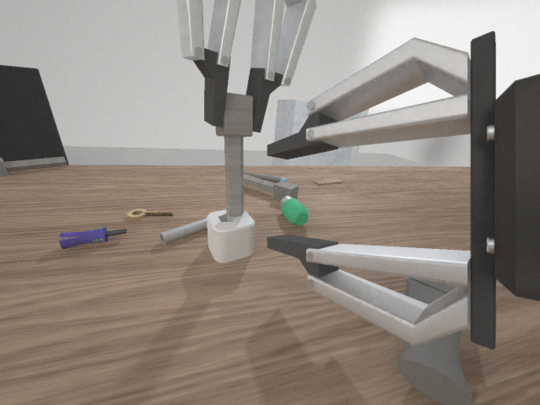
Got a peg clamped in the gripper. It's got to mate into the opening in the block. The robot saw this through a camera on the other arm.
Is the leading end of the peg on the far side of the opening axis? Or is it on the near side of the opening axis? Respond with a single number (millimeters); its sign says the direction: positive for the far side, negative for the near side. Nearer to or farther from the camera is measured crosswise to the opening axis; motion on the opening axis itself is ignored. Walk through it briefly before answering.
Bottom at (235, 214), opening at (227, 217)
Gap along the axis ≈ 1.7 mm
Pushed straight in, it lands at (235, 216)
Its miss has a component of 1.3 px to the far side
Scale that way ≈ 0.58 px/mm
Offset = 1.3 / 0.58 = 2.2 mm
Answer: 2.2
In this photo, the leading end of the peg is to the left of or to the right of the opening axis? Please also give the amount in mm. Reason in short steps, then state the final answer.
Bottom at (235, 214), opening at (227, 217)
Gap along the axis ≈ 1.7 mm
Pushed straight in, it lands at (235, 216)
Its miss has a component of 7.8 px right
Scale that way ≈ 1.22 px/mm
Offset = 7.8 / 1.22 = 6.4 mm
Answer: right, 6.4 mm
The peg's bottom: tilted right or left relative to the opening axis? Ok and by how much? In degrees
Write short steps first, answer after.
Bottom at (235, 214)
50 mm back along its center line: (234, 153)
If it were straight, that would be at (235, 155)
The difference has a component of 1.4 px left
At about 1.33 px/mm, that's 1.4 / 1.33 = 1.1 mm
Its back end leans asin(1.1 / 50) = 1° that way, so its bottom points right
Answer: right, 1 deg
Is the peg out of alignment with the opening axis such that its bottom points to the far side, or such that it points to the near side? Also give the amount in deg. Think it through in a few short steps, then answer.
If it were straight, the peg would be seen about 62° from end-on
It's seen about 71° from end-on
Its back end leans 71 - 62 = 9° to the far side, so its bottom points to the near side
Answer: near side, 9 deg
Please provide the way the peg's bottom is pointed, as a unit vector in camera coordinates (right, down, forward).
[-0.03, 0.96, 0.27]
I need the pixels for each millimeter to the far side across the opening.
0.6
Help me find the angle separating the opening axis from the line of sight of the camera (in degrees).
61 deg
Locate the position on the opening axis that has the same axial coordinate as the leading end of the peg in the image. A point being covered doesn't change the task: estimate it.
(227, 215)
